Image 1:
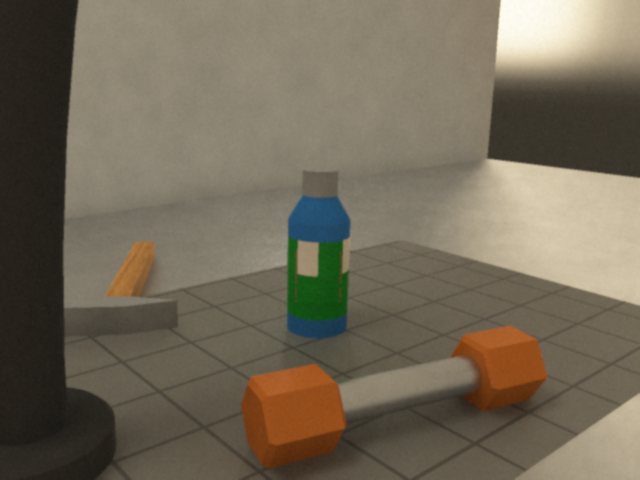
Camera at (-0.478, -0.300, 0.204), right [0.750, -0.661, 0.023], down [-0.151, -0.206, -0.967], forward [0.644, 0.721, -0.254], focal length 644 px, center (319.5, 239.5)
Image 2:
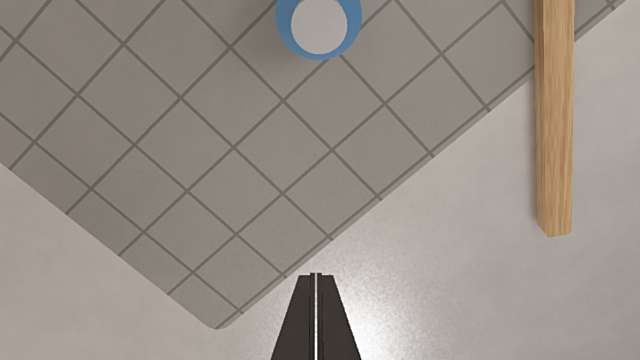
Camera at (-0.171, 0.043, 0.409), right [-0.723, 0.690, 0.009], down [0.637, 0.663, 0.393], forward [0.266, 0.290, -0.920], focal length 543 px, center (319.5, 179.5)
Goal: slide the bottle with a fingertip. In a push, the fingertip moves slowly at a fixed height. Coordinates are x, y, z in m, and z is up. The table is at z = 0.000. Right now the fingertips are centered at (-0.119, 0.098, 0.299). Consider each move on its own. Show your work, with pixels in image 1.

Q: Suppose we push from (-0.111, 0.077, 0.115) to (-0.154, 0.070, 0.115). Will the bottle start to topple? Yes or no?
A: Center of mass: (318, 261)
Path: (348, 183) to (314, 190)
The push is 0.115 m up, and the edge of the base is 0.025 m past the center of mass.
Tipping takes table friction over about 0.2, and most tables have more.
Answer: Yes

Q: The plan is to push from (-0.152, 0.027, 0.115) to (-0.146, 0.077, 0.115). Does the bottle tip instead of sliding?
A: Center of mass: (318, 261)
Path: (355, 198) to (317, 187)
The push is 0.115 m up, and the edge of the base is 0.025 m past the center of mass.
Tipping takes table friction over about 0.2, and most tables have more.
Answer: Yes.
